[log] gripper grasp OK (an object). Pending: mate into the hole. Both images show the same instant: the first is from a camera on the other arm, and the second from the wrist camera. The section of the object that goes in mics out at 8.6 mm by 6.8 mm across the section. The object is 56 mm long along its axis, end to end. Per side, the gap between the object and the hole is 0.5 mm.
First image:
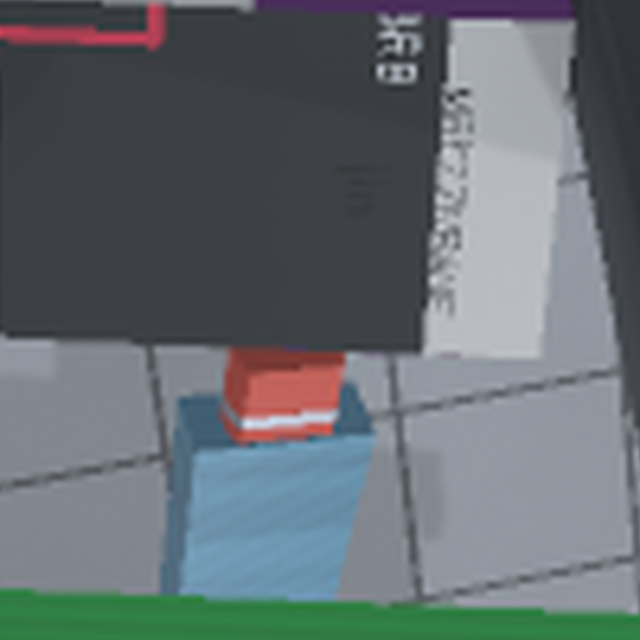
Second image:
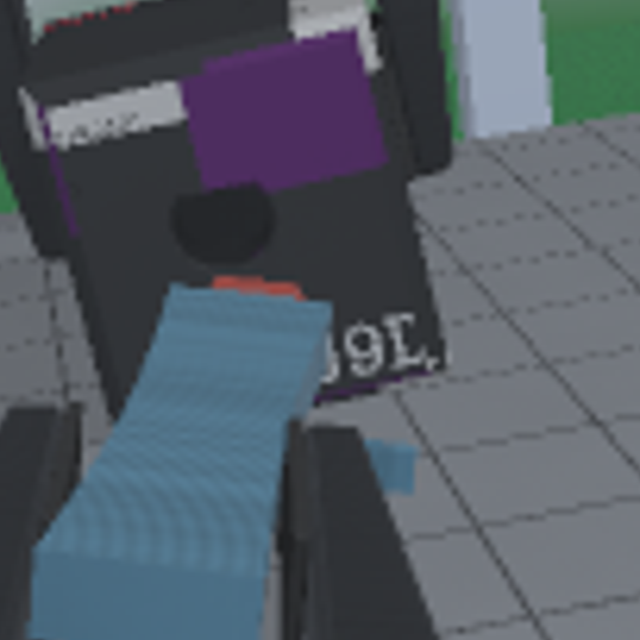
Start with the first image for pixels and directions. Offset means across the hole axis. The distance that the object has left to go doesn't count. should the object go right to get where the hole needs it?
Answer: no

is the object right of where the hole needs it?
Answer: yes

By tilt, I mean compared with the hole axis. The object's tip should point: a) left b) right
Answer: a

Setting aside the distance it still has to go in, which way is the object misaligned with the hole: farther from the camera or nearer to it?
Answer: Farther

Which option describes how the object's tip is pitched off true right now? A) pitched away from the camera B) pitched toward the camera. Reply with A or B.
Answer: A

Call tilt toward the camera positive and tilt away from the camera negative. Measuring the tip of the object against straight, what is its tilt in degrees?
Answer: -6°

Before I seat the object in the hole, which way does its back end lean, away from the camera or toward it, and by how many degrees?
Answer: Toward the camera, by 6 degrees.
